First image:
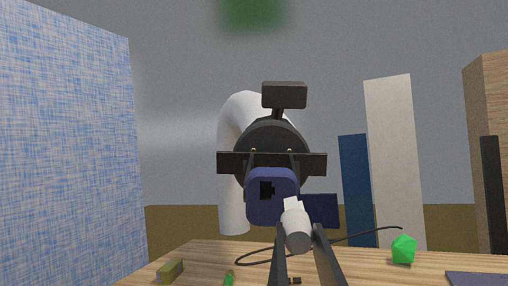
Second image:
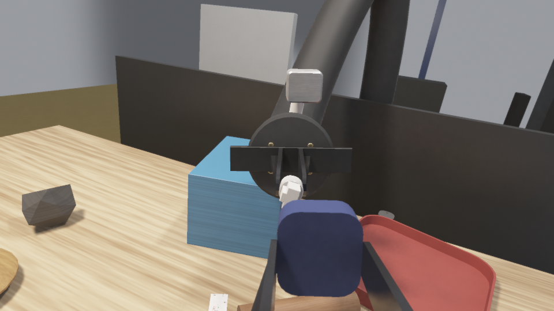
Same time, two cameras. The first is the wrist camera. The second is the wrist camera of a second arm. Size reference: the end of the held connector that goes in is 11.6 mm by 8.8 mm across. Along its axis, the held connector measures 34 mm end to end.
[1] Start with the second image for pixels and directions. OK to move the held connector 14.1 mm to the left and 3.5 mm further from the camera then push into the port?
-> No. That move goes the wrong way. Swing the held connector's rear end 2 degrees nearer to the camera, pivoting on its tip. Turn it 17 degrees clockwise, as seen from its rear end. Move the held connector 14.1 mm to the right and 3.5 mm further from the camera. Then guide it straight in.

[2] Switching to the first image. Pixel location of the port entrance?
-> (265, 190)

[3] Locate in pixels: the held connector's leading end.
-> (292, 207)

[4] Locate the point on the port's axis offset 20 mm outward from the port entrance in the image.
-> (265, 203)

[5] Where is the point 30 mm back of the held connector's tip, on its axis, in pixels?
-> (297, 238)

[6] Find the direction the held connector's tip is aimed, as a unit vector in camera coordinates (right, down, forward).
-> [0.06, -0.22, 0.97]

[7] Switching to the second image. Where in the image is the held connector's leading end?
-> (291, 199)

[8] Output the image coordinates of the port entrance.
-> (325, 222)

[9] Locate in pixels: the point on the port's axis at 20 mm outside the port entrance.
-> (320, 207)

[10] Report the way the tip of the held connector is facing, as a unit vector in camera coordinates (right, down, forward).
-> [-0.04, 0.14, -0.99]

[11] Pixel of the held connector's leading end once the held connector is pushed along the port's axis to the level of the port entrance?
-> (291, 219)

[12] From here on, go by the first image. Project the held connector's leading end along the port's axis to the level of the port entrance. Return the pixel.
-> (289, 189)

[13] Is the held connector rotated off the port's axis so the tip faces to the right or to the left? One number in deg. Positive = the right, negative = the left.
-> 1

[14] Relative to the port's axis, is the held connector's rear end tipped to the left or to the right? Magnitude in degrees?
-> Left, 1 degree
